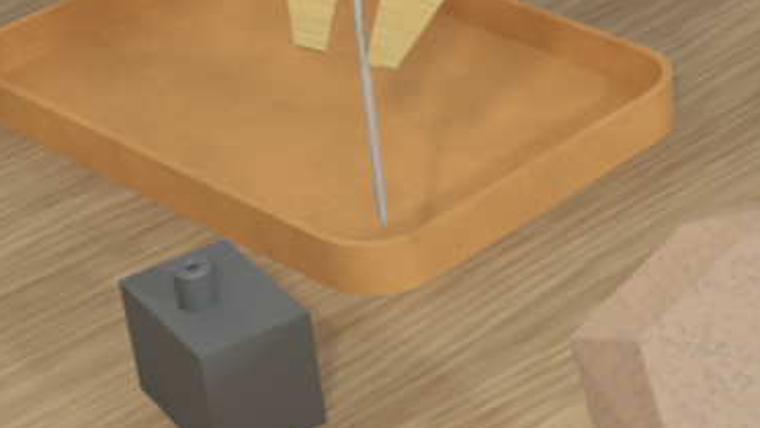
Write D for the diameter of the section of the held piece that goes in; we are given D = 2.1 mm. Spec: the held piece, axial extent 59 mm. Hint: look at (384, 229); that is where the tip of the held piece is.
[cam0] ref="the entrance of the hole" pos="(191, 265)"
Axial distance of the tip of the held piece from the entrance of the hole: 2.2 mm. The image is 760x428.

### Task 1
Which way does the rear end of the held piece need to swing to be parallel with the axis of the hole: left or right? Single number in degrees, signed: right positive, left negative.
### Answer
-1

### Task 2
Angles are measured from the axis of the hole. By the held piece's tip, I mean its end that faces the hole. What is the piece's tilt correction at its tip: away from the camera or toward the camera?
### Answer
The tip needs 6° away from the camera.

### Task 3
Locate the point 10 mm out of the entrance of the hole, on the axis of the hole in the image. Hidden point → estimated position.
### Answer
(184, 224)

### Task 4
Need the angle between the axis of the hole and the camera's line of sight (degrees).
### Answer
58

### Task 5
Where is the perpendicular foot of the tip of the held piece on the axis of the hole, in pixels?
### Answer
(190, 256)

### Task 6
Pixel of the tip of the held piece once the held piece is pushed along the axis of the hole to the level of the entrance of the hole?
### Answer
(385, 238)
